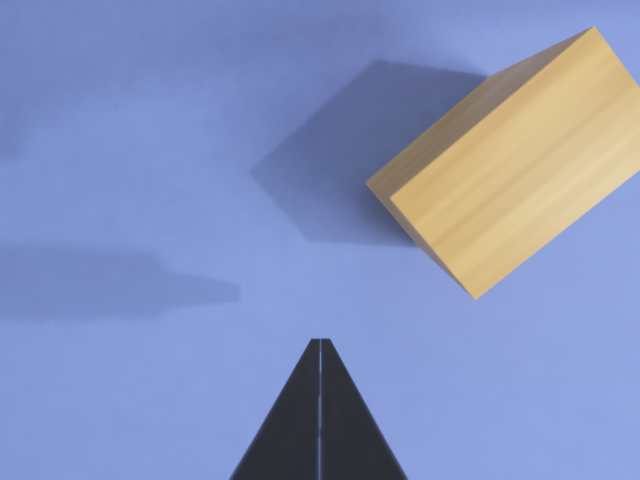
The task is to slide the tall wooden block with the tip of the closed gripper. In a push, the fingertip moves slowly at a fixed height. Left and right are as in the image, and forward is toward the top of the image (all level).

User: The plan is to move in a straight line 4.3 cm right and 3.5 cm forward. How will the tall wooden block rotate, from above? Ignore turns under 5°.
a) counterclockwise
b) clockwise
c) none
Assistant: a

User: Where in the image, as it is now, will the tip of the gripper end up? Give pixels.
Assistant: (475, 228)

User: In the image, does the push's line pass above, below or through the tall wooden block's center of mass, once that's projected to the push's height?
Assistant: Below it

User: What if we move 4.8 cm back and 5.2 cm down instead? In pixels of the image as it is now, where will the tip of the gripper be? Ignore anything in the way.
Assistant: (321, 411)

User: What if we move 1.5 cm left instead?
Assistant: (267, 348)

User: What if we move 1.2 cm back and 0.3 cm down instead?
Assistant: (320, 383)
